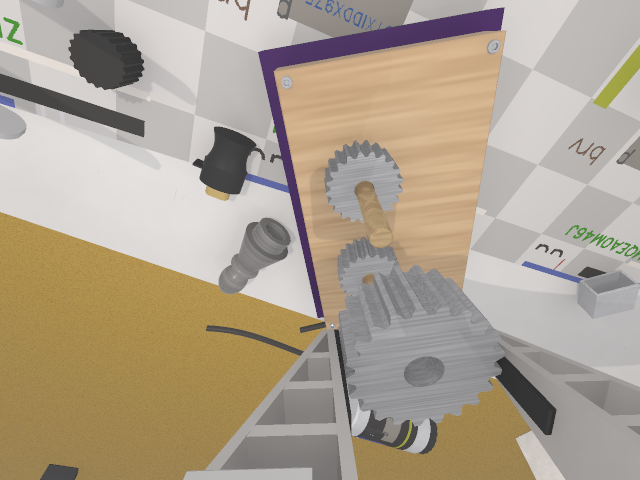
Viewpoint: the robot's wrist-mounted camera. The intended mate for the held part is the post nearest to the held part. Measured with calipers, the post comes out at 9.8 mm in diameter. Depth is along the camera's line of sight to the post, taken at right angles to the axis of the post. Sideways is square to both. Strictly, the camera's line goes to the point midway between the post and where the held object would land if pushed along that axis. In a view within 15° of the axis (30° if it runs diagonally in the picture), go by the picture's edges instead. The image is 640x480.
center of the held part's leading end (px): [401, 321]
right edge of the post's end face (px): [391, 236]
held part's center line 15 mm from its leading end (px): [417, 356]
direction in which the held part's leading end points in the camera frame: [-0.03, -0.38, 0.92]
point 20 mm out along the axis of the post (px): [393, 272]
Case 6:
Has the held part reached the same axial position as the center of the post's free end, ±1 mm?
no
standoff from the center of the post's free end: 35.0 mm
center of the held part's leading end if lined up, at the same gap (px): [404, 304]
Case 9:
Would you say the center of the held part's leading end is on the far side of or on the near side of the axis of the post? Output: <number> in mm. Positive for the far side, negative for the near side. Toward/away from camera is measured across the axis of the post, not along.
7.5
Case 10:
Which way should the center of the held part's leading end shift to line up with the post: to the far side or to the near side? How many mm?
7.5 mm to the near side
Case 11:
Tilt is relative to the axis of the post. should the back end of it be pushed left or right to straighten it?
left
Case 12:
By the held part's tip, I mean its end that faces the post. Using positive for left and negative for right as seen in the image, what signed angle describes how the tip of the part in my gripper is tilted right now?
5°
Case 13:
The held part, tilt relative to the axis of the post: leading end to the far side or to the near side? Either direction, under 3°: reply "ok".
far side
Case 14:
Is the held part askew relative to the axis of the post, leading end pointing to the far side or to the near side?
far side
